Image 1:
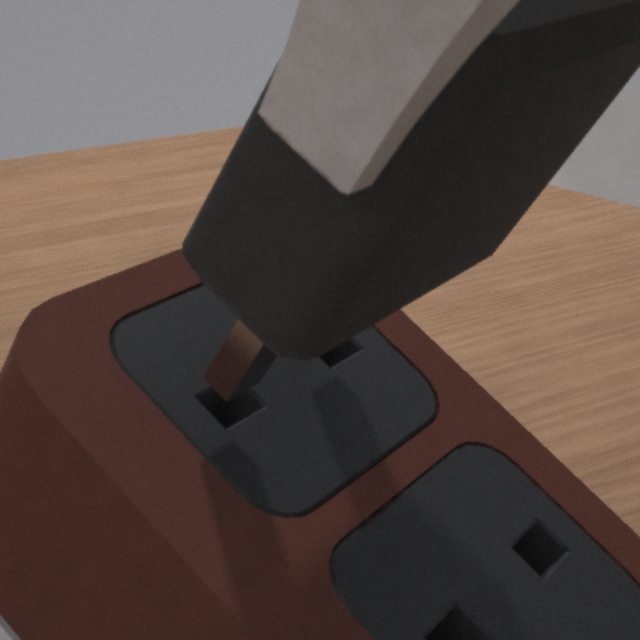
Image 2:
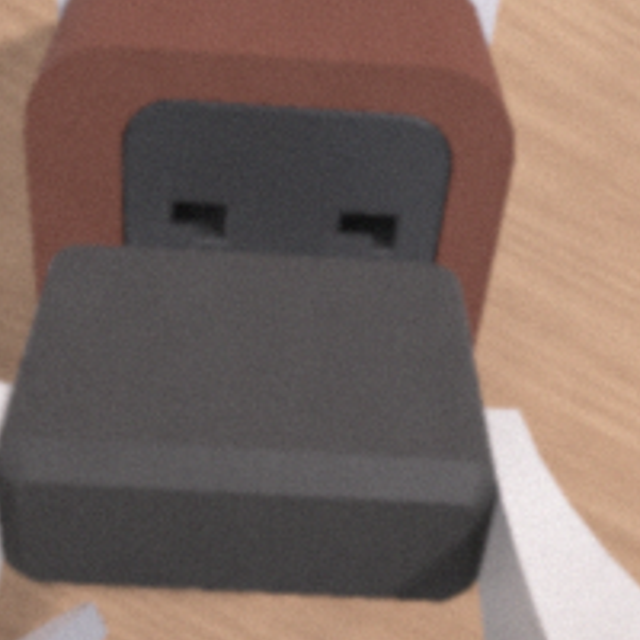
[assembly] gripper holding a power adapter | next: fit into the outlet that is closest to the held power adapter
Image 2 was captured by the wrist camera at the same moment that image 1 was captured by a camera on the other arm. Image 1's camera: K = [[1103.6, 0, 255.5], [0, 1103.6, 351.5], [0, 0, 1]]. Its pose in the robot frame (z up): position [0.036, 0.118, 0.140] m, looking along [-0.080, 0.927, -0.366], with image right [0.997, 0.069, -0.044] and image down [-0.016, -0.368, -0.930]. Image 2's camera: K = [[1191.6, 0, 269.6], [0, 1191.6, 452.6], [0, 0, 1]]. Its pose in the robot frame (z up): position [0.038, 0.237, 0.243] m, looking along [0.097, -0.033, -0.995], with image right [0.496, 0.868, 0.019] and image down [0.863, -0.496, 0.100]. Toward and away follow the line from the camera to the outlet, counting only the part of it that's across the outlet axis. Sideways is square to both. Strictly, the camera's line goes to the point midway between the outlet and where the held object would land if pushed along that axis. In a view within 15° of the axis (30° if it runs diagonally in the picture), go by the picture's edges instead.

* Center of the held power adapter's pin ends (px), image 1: (285, 351)
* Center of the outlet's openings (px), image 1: (285, 370)
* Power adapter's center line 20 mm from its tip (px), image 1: (363, 234)
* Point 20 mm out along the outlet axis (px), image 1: (360, 259)
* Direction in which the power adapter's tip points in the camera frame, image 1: [-0.42, 0.65, 0.63]
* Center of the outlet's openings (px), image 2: (281, 227)
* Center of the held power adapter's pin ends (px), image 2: (257, 241)
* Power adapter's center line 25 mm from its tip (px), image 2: (251, 358)
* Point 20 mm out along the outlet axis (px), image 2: (279, 314)
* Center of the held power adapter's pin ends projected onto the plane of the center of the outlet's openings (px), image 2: (258, 222)
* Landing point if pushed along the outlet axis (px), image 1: (268, 375)
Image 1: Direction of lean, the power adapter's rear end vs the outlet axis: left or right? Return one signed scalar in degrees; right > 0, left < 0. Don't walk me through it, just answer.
0
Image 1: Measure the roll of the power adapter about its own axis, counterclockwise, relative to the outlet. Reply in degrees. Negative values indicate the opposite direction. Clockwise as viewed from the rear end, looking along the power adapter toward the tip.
0
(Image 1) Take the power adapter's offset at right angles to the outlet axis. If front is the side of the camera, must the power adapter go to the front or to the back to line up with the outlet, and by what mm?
To the back, 2.7 mm.
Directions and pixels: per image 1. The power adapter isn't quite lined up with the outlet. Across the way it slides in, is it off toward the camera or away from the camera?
toward
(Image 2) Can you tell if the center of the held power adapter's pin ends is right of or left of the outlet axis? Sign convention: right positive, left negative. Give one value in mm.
-3.0
